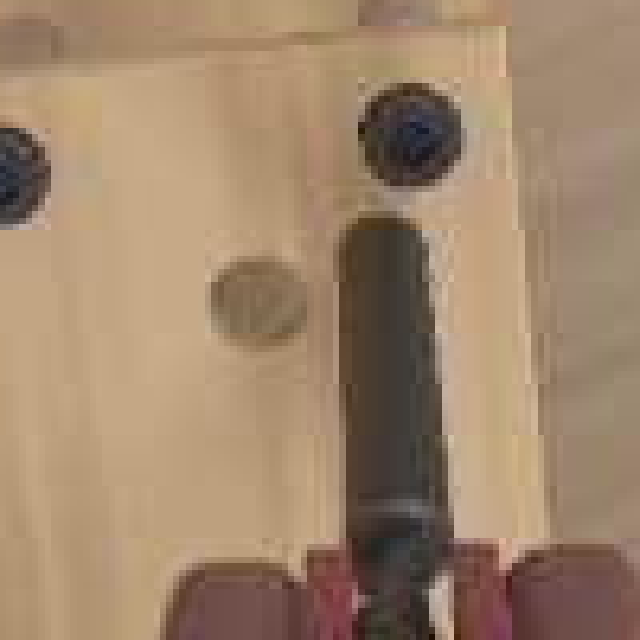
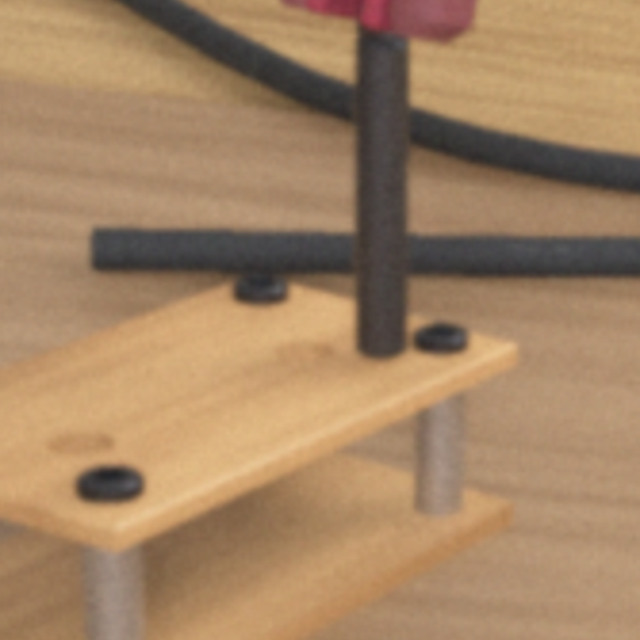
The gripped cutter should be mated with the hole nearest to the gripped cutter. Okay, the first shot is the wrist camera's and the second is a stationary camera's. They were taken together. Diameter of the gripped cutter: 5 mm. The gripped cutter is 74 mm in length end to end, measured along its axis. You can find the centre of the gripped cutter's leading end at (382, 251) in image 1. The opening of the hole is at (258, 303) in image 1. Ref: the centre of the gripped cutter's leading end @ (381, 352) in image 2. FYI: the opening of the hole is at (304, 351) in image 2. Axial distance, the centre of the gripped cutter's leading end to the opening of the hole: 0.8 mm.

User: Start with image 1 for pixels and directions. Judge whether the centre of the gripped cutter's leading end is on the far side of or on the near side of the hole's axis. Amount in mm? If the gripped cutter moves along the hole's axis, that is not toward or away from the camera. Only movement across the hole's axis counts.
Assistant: near side, 3.5 mm

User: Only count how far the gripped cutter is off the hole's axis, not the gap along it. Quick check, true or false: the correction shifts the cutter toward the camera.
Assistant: False

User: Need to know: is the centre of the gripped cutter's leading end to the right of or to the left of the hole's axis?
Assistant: right

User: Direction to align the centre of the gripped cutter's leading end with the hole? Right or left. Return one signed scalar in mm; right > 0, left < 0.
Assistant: -6.9
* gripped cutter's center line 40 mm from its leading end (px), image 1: (403, 627)
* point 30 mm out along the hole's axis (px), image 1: (249, 573)
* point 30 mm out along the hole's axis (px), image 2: (302, 69)
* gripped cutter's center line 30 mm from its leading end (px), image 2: (382, 71)
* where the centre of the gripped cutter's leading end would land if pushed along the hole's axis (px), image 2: (381, 359)
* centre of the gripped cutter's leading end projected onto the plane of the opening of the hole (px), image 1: (382, 245)

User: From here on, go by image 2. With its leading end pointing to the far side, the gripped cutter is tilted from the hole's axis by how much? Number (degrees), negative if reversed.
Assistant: 0.0
